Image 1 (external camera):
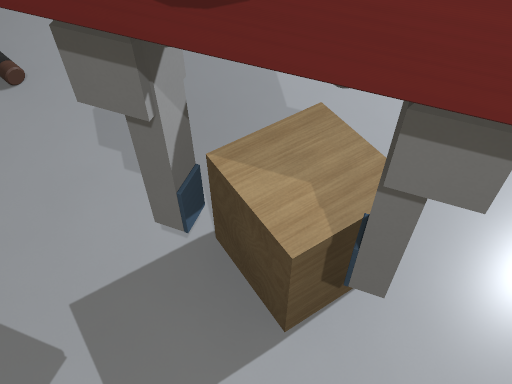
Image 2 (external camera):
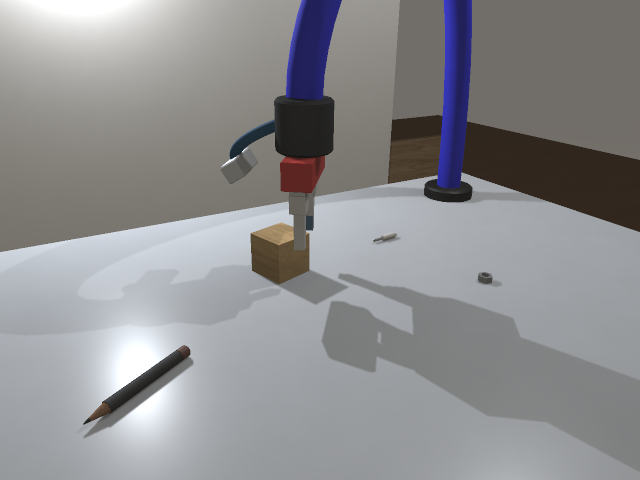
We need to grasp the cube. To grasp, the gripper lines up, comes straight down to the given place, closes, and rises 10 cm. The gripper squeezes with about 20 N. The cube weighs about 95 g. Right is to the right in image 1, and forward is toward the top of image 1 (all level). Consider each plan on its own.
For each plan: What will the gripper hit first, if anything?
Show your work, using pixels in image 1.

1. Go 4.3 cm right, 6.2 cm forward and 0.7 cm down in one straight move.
Path of the gripper's tip: (269, 242) to (368, 128)
Height above the table: 5.1 cm to 4.4 cm
After 1.2 cm, a finger hits the cube at (225, 177).
Answer: The cube

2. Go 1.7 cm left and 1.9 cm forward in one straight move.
Path of the gripper's tip: (269, 242) to (221, 197)
Height above the table: 5.1 cm to 5.1 cm
After 0.7 cm, a finger hits the cube at (338, 231).
Answer: The cube
